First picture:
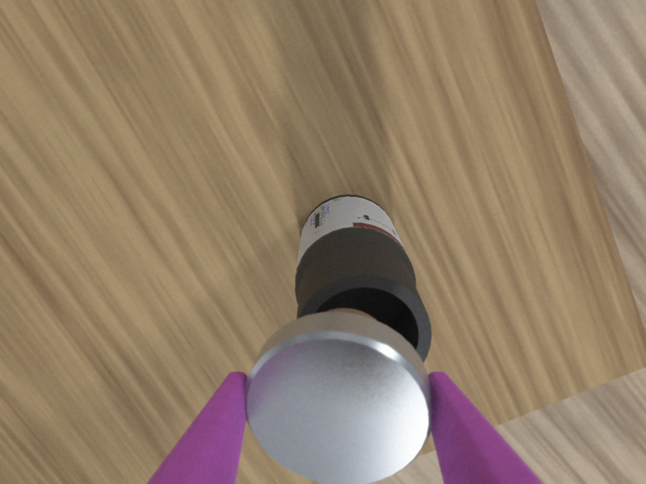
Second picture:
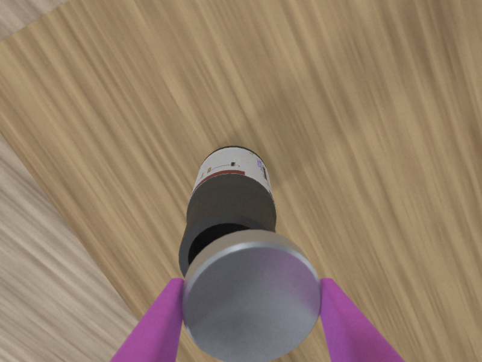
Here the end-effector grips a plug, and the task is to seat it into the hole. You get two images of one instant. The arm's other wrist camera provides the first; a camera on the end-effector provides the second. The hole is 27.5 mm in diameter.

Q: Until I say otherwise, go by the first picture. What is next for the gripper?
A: Swing the plug's tail end 7.6° to the right and 2.5° toward the viewer, pivoting on its leading end. Move the plug 4 mm to the right. Then guide it straight in.
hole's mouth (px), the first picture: (363, 338)
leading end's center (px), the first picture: (345, 347)
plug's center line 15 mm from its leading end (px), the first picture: (340, 386)
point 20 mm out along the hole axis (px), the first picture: (370, 386)
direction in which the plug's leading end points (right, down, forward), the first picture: [0.13, -0.36, 0.92]
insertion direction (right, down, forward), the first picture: [0.00, -0.31, 0.95]
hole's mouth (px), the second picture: (229, 260)
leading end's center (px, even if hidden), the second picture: (242, 262)
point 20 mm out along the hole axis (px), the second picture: (227, 298)
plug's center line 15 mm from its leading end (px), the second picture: (249, 288)
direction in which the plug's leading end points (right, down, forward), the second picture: [-0.13, -0.29, 0.95]
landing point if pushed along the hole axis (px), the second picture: (242, 257)
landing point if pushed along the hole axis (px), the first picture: (345, 341)

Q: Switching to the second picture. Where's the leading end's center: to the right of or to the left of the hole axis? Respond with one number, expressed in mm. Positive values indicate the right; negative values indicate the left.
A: 4

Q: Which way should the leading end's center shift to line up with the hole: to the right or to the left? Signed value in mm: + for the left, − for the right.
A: 4

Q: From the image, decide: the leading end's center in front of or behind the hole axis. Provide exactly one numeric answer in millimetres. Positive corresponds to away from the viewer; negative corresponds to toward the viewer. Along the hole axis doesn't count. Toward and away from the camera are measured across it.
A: -1

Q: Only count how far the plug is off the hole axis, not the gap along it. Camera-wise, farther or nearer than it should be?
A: Nearer
